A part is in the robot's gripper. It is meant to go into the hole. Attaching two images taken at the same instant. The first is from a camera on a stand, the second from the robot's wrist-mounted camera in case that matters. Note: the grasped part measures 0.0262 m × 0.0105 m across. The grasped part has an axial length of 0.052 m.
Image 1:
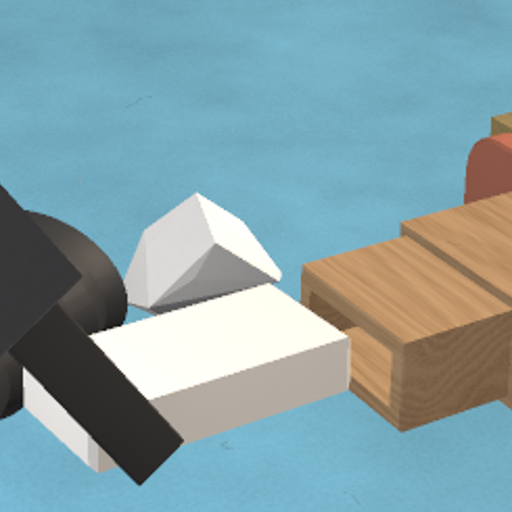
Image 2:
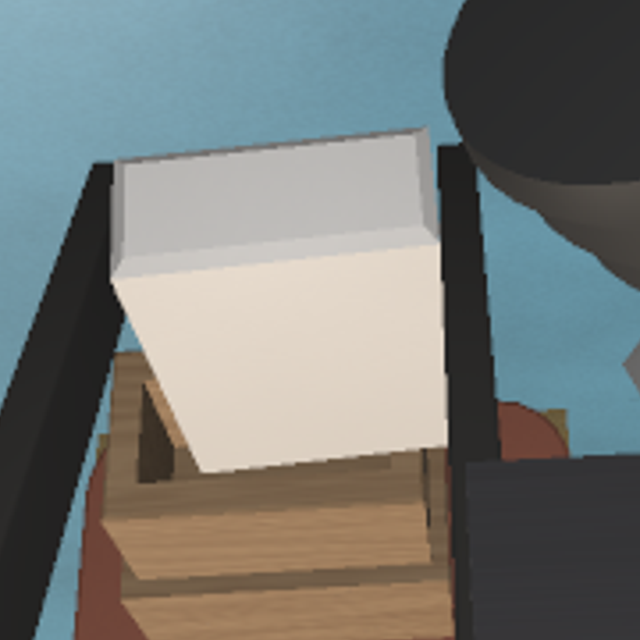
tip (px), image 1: x=313, y=333
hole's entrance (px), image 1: x=348, y=346
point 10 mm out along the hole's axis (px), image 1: x=302, y=361
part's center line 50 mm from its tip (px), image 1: x=66, y=410
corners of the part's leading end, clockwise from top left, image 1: x=278, y=289, x=350, y=338, x=349, y=379, x=278, y=329
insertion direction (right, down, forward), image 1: [0.81, -0.13, 0.56]
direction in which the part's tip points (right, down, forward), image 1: [0.81, -0.14, 0.57]
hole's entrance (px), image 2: x=264, y=424
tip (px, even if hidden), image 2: x=327, y=412
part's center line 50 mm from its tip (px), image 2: x=275, y=206
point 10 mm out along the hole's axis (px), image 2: x=254, y=392
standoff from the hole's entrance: 3.1 mm
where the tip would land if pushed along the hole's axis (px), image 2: x=330, y=422
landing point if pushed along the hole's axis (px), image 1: x=327, y=329
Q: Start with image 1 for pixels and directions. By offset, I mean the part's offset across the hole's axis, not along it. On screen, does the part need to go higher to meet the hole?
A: No
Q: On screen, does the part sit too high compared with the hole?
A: Yes
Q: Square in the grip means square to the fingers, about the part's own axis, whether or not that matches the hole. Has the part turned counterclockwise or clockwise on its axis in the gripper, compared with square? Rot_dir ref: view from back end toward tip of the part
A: counterclockwise
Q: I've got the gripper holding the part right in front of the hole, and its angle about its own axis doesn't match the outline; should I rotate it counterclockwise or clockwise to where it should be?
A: Rotate it 3° clockwise.
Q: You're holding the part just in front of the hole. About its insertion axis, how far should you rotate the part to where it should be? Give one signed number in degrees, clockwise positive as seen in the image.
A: +3°
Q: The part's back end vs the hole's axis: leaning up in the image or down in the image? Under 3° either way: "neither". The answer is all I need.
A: neither
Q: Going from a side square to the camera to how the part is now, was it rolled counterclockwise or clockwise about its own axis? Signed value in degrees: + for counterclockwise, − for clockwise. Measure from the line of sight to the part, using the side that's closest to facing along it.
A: -31
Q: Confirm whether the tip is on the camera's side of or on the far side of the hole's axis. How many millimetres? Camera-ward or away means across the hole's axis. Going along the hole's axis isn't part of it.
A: far side, 5.7 mm
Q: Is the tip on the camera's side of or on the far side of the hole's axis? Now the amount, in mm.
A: far side, 5.7 mm
